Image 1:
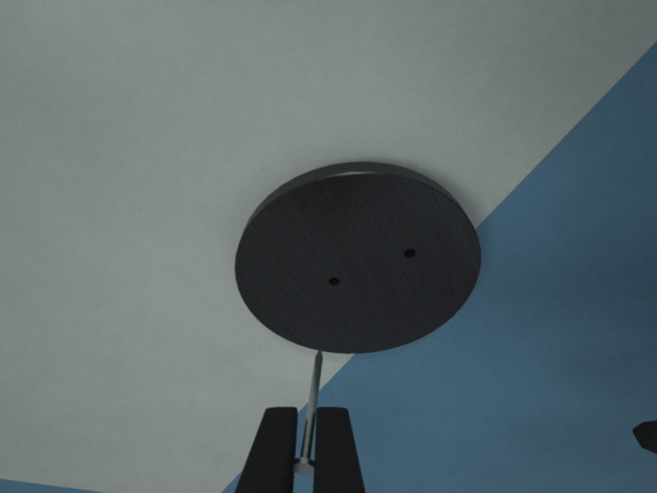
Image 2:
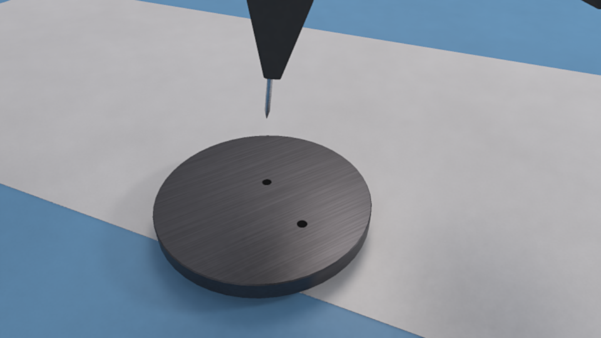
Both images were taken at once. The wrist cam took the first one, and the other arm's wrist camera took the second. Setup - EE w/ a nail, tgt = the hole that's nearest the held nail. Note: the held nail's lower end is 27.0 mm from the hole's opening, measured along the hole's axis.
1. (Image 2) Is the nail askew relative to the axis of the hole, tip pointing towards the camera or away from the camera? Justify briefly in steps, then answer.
If it were straight, the nail would be seen about 58° from end-on
It's seen about 63° from end-on
Its back end leans 63 - 58 = 5° away from the camera, so its tip points towards the camera
So: towards
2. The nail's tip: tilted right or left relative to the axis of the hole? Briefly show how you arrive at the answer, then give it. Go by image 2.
Tip at [266, 118]
10 mm back along its center line: [268, 93]
If it were straight, that would be at [265, 94]
The difference has a component of 3.3 px right
At about 2.84 px/mm, that's 3.3 / 2.84 = 1.2 mm
Its back end leans asin(1.2 / 10) = 7° that way, so its tip points left
So: left
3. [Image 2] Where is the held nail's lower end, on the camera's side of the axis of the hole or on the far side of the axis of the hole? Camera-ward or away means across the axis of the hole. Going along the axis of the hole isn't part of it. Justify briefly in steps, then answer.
Image 2: tip at [266, 118], hole at [266, 182]
Image 1: tip at [320, 348], hole at [334, 281]
Let g be the gap along the axis, d the offset away from image 2's camera, and s the offset to the right in image 2
s ≈ 1.2 mm
In image 2 it looks 23.3 mm out along the axis: 0.76 g + 0.65 d = 23.3
In image 1 it looks -4.2 mm across the axis (right is positive): -1.0 d + 0.01 s = -4.2
Solving: g = 27.1 mm, d = 4.2 mm
So: far side
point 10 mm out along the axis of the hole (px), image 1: [334, 303]
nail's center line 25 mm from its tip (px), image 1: [307, 444]
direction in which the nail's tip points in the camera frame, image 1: [0.09, -0.52, 0.85]
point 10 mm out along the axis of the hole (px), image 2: [265, 162]
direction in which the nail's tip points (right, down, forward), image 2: [-0.12, 0.83, 0.54]
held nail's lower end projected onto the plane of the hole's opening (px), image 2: [269, 175]
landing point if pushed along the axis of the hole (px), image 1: [321, 279]
